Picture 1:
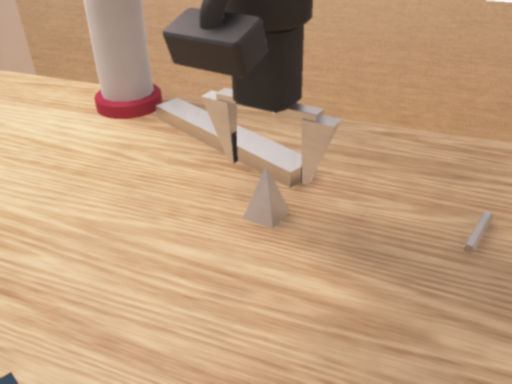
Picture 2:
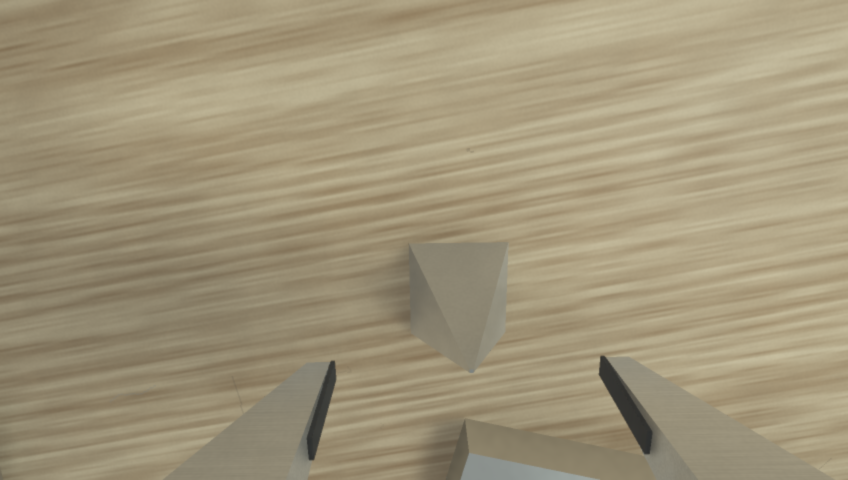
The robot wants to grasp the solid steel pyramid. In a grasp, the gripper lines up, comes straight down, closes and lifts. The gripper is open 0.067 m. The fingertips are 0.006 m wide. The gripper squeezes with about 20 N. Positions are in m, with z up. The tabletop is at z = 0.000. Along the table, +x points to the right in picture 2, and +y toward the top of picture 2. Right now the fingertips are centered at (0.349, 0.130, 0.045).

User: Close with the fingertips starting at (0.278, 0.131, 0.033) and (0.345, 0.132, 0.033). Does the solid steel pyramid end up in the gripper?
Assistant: No.
